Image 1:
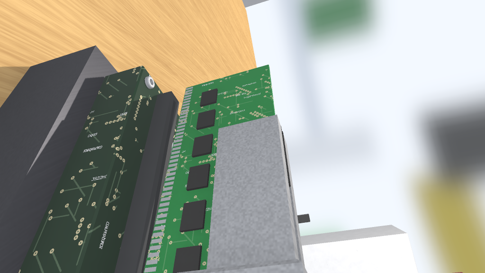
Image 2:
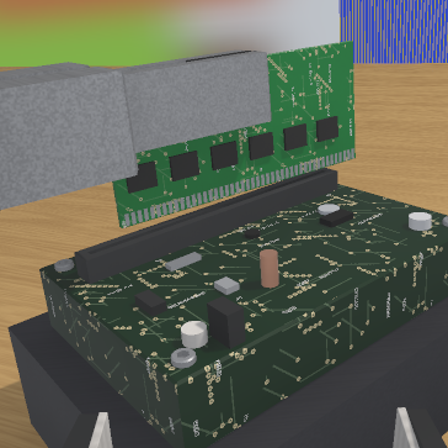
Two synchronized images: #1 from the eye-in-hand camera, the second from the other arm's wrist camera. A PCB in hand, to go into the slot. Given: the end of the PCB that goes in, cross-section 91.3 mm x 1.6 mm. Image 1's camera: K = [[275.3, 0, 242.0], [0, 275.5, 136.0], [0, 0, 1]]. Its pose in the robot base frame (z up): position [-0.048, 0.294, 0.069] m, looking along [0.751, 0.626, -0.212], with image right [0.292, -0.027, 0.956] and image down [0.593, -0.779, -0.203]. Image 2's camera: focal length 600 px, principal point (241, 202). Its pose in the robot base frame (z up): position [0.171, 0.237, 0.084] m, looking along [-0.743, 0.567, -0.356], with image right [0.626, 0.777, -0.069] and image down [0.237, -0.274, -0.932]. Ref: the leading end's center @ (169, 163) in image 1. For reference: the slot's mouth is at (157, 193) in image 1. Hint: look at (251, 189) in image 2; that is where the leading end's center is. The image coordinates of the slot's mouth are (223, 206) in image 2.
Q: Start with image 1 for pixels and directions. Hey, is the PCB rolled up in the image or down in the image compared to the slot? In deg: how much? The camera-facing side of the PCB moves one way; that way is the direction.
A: up, 5°
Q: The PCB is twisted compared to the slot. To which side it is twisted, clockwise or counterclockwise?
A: Clockwise
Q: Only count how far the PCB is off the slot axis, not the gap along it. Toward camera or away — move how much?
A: 7 mm toward the camera.
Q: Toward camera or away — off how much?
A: 7 mm away from the camera.
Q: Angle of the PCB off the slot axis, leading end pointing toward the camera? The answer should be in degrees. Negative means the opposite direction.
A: -1
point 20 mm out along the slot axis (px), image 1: (211, 183)
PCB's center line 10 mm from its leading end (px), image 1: (193, 158)
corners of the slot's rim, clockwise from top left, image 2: (93, 249), (318, 171), (322, 172), (97, 252)
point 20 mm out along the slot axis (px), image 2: (217, 144)
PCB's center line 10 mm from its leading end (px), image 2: (248, 159)
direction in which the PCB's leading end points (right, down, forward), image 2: [0.08, 0.94, 0.34]
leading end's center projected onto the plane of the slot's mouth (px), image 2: (251, 196)
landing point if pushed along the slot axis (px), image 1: (163, 165)
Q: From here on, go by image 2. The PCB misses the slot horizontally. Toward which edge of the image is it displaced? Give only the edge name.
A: right
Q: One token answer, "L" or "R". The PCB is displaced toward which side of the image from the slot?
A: R
